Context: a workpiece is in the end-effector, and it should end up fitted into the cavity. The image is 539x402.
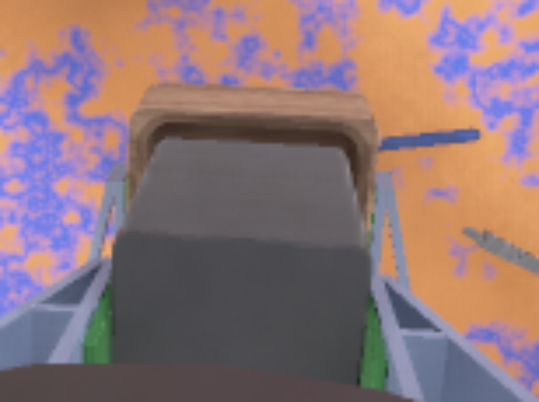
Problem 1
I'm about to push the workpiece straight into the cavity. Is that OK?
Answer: Yes. It's lined up and straight, so slide it straight in.
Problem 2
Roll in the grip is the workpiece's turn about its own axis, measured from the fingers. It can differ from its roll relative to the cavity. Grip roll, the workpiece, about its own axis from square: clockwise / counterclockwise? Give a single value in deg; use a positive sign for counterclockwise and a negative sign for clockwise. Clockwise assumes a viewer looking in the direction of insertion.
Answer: 0
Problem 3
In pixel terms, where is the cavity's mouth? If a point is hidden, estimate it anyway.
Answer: [246, 231]
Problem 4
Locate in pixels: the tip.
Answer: [245, 233]
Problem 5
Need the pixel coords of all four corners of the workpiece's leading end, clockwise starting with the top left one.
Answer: [157, 139], [345, 149], [329, 323], [152, 311]
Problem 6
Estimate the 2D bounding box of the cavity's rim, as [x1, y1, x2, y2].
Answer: [139, 122, 363, 335]
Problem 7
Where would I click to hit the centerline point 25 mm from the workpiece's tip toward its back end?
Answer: [241, 278]
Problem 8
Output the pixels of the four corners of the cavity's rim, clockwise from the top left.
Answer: [145, 122], [363, 133], [342, 335], [139, 321]
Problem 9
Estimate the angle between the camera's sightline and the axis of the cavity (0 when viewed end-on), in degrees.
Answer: 17
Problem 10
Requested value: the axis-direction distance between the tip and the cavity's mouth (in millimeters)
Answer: 2.9
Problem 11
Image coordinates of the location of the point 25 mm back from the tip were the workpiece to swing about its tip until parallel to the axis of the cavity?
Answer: [241, 276]
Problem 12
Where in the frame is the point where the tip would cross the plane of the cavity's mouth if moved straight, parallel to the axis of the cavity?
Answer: [245, 229]
